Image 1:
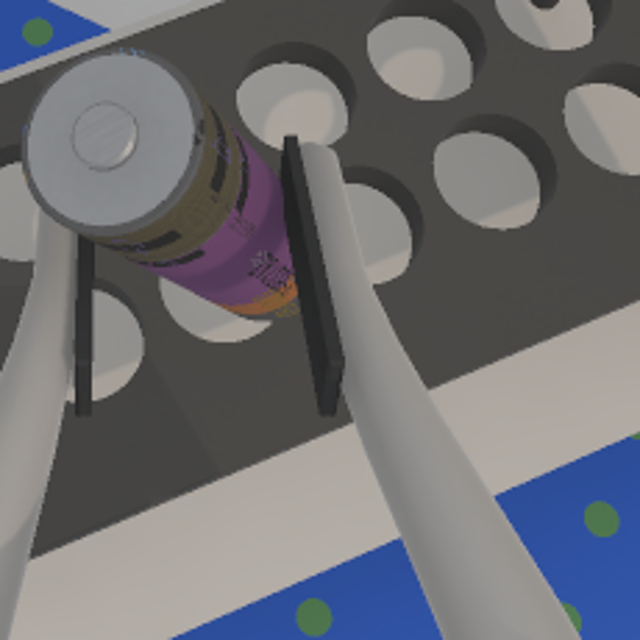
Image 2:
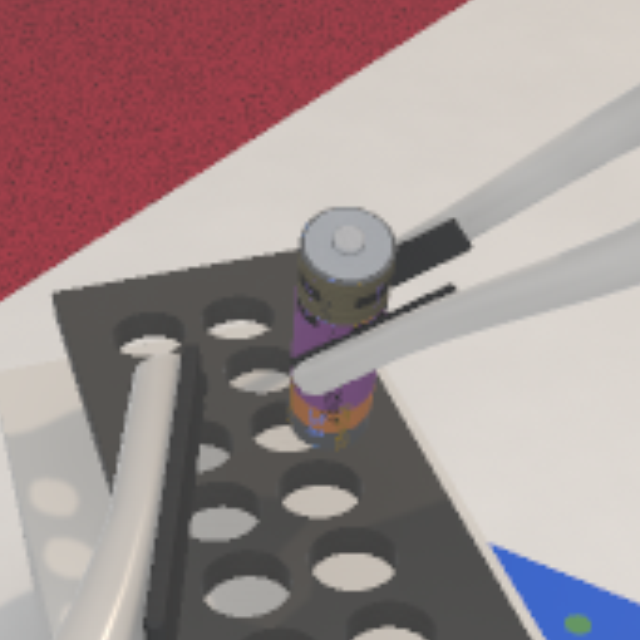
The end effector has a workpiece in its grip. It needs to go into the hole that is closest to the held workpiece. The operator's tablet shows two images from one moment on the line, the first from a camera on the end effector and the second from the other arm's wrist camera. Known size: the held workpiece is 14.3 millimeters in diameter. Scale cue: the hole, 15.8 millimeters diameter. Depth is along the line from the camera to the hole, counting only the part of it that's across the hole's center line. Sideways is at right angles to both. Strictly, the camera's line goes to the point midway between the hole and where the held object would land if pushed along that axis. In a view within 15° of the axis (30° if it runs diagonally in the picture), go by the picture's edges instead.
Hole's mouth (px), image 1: (223, 280)
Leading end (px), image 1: (266, 258)
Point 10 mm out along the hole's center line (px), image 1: (231, 257)
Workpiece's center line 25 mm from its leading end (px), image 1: (204, 211)
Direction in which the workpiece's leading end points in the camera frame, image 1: [0.35, 0.20, 0.91]
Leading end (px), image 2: (328, 416)
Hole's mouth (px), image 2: (319, 488)
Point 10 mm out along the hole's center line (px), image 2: (318, 445)
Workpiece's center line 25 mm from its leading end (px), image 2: (337, 338)
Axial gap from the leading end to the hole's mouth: 14 mm
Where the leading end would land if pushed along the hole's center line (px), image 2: (328, 475)
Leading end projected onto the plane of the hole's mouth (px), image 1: (251, 290)
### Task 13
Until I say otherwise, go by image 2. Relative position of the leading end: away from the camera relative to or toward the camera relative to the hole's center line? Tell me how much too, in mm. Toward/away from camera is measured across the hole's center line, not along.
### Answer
3 mm away
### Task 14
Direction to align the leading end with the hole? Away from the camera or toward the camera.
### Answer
Toward
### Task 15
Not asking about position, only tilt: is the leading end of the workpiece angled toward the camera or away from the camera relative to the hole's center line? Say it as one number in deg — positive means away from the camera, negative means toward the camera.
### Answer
+21
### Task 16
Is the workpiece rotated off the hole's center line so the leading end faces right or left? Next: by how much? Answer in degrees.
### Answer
4 degrees left
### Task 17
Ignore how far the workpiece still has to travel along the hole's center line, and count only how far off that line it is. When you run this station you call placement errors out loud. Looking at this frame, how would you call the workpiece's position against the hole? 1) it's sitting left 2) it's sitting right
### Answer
2
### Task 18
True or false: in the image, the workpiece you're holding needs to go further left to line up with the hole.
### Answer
True
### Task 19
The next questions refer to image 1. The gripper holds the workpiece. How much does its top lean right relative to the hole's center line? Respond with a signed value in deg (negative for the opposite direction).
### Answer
-17
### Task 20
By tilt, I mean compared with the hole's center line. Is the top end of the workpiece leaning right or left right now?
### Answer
Left
